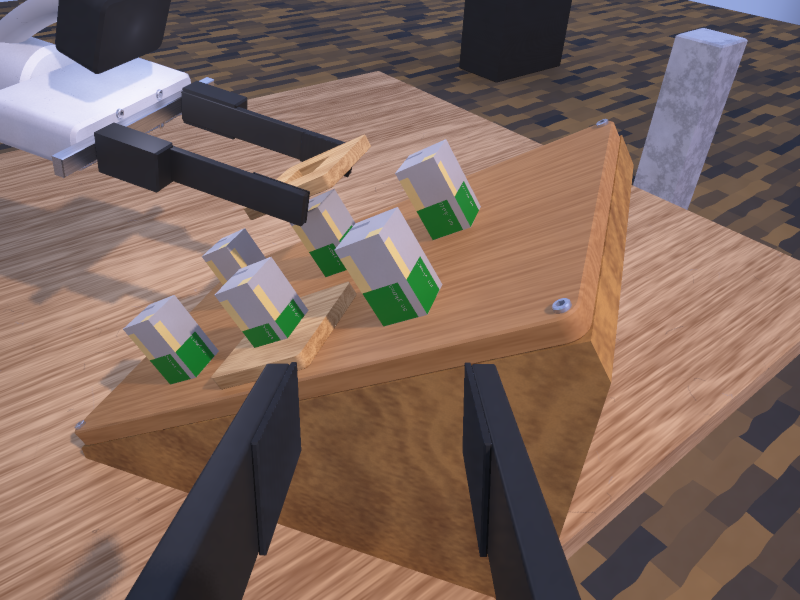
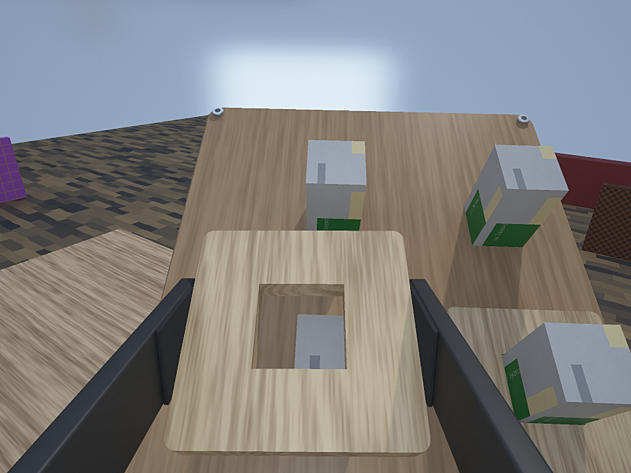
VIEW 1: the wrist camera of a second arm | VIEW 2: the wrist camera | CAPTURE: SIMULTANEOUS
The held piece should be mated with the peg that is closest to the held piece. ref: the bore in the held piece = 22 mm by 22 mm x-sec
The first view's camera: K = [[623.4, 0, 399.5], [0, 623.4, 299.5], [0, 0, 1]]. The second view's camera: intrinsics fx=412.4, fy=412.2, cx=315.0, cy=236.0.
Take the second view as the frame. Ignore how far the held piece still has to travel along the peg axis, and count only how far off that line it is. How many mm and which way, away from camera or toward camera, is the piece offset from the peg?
1.9 mm away from the camera.

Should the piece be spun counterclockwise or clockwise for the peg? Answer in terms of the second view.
Clockwise

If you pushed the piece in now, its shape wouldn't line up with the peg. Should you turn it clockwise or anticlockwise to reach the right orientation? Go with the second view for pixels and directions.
Turn it clockwise.

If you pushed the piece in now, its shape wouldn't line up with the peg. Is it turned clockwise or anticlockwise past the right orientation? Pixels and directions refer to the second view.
It's turned anticlockwise past it.

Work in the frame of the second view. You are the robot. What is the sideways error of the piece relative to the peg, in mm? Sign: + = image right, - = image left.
-8.8 mm

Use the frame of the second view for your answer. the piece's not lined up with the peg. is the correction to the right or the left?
to the right

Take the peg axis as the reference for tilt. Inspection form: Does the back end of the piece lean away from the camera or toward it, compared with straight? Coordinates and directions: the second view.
The back end leans 2° away from the camera.

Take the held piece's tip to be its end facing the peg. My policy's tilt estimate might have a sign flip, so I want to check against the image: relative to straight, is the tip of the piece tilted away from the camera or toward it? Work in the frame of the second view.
The tip is tilted toward the camera.

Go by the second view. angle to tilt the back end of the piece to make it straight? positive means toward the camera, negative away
+2°
